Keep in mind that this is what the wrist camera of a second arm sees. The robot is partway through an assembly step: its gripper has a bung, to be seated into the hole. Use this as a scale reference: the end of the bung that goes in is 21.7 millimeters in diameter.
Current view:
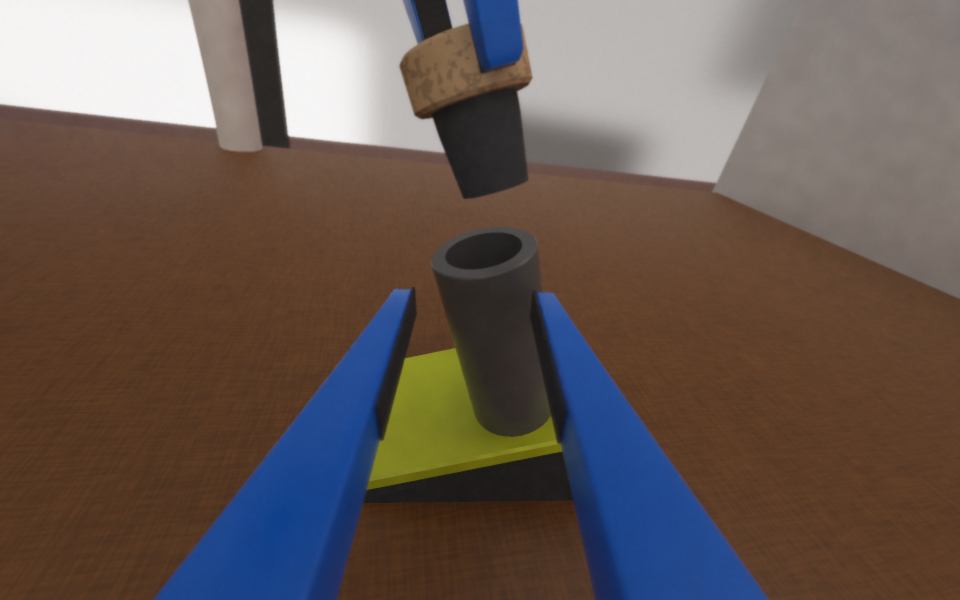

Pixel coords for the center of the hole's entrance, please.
(483, 249)

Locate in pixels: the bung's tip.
(495, 188)

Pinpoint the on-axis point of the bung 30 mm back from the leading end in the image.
(464, 64)

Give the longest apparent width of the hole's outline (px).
78 px

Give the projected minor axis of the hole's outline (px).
34 px

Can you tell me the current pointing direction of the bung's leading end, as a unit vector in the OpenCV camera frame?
[0.27, 0.89, 0.37]

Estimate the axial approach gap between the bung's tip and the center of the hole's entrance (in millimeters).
16 mm

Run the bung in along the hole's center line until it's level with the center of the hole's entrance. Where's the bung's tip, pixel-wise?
(503, 241)

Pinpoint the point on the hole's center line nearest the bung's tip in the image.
(472, 196)

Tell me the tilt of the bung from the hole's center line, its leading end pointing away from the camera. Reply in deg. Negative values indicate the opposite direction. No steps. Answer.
-11

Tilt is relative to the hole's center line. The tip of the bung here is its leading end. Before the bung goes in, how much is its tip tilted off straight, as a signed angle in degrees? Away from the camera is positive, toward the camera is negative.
-11°

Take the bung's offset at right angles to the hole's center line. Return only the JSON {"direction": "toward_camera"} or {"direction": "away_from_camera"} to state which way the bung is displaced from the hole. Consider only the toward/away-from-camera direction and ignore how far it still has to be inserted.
{"direction": "away_from_camera"}

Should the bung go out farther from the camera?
No

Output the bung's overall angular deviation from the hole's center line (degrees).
12°
